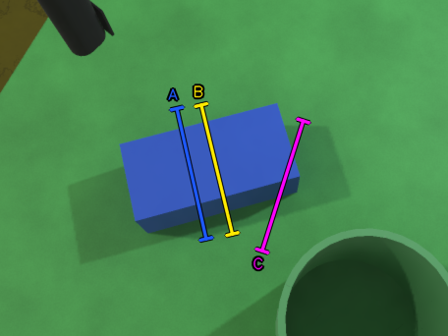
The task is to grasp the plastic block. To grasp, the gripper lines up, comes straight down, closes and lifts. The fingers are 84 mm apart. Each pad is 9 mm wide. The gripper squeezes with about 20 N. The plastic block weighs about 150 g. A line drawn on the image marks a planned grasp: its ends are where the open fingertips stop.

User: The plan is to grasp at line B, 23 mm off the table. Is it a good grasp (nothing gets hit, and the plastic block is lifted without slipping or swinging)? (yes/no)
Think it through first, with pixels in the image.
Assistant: Open fingertips: (201, 105) and (232, 234)
Way in: clear.
The fingers overlap it by 14 mm from their tips.
Width at the pads: 46 mm
Once gripped, the pads press on it head-on.
Weight: about 150 g
Center of mass: (211, 169), 3 mm horizontally from the middle of where it's gripped
The pads can hold that.
Answer: yes
